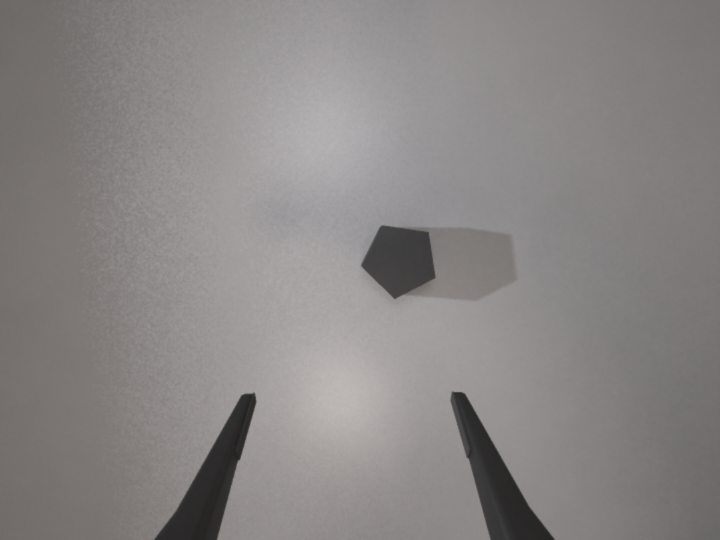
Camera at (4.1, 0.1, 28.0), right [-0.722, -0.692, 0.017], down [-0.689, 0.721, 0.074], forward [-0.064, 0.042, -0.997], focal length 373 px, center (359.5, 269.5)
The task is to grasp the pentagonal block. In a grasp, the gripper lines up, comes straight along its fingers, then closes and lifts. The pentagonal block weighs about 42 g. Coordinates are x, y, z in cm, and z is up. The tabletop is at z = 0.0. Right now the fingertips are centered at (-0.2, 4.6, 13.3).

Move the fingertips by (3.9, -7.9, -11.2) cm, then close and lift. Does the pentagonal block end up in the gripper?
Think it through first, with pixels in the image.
Open fingertips: (335, 210) and (449, 210)
Their height above the table: 2.1 cm
Way in: clear.
Between the pads: nothing. They close 0.4 cm to the side of it.
Answer: No

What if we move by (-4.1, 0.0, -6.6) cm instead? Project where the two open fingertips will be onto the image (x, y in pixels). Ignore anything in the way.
(337, 397) and (471, 396)

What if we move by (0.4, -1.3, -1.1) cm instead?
(277, 358) and (459, 357)
